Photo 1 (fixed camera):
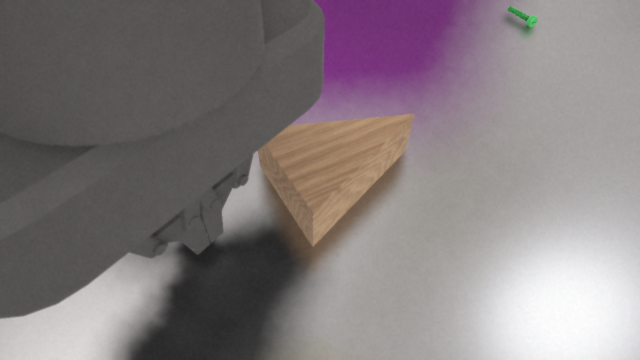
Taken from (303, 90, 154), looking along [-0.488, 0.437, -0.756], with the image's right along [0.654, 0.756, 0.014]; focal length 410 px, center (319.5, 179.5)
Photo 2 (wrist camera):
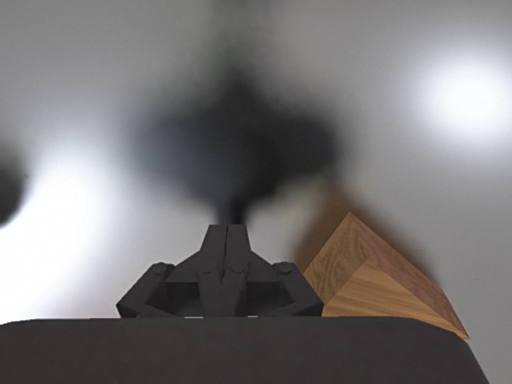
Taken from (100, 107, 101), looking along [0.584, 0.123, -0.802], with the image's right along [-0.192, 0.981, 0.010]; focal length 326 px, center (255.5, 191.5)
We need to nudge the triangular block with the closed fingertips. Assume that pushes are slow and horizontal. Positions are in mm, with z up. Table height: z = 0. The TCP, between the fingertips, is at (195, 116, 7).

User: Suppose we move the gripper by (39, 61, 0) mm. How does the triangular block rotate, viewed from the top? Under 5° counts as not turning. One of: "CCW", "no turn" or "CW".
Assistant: CCW

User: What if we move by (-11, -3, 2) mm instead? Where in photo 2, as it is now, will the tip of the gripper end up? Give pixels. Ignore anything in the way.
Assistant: (225, 223)

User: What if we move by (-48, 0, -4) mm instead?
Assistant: (250, 132)

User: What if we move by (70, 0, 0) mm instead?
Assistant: (209, 334)

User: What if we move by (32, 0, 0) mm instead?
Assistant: (218, 291)
